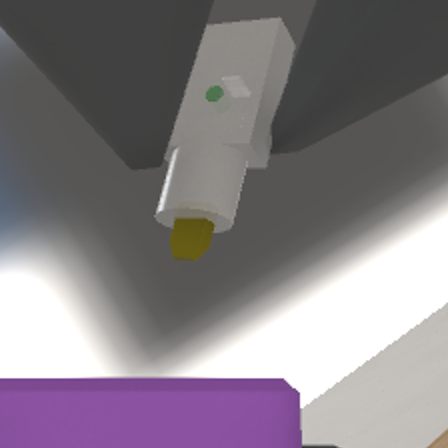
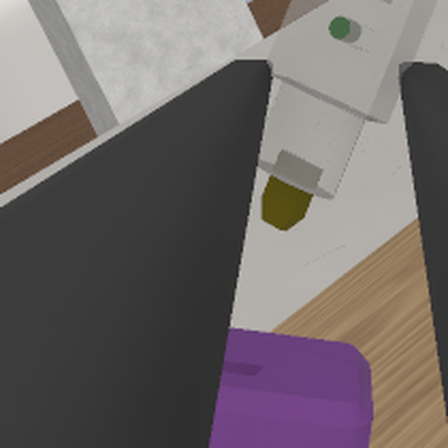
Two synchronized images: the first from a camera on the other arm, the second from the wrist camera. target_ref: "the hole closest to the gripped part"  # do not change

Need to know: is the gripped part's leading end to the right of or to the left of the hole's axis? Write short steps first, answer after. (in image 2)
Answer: Tip at (272, 224), hole at (234, 367)
Gap along the axis ≈ 20.6 mm
Pushed straight in, it lands at (255, 361)
Its miss has a component of 20.1 px to the right
Scale that way ≈ 6.97 px/mm
Offset = 20.1 / 6.97 = 2.9 mm
Final answer: Right
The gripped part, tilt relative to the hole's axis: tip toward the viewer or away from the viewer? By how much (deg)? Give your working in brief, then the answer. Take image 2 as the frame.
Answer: If it were straight, the gripped part would be seen about 69° from end-on
It's seen about 77° from end-on
Its rear end leans 77 - 69 = 8° away from the viewer, so its tip points toward the viewer
Final answer: 8° toward
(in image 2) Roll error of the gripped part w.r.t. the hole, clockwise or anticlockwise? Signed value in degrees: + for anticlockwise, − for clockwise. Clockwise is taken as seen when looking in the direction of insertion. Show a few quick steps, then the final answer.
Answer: Across its tip, its midline runs from (262, 218) to (283, 231)
Matched to the hole, that would run from (260, 219) to (285, 230)
So it's rolled about 30° clockwise
Final answer: -30
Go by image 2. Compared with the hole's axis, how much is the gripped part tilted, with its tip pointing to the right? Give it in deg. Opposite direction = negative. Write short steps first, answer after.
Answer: Tip at (272, 224)
30 mm back along its center line: (352, 29)
If it were straight, that would be at (299, 19)
The difference has a component of 54.4 px to the right
At about 7.05 px/mm, that's 54.4 / 7.05 = 7.7 mm
Its rear end leans asin(7.7 / 30) = 15° that way, so its tip points to the left
Final answer: -15
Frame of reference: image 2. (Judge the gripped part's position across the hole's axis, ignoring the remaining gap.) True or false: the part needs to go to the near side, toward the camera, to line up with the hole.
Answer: True
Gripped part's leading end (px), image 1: (183, 258)
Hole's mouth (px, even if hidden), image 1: (168, 381)
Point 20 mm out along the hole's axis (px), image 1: (166, 259)
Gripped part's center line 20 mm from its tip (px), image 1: (210, 154)
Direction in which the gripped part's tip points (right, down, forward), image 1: [-0.25, 0.91, -0.32]
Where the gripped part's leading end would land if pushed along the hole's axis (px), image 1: (184, 383)
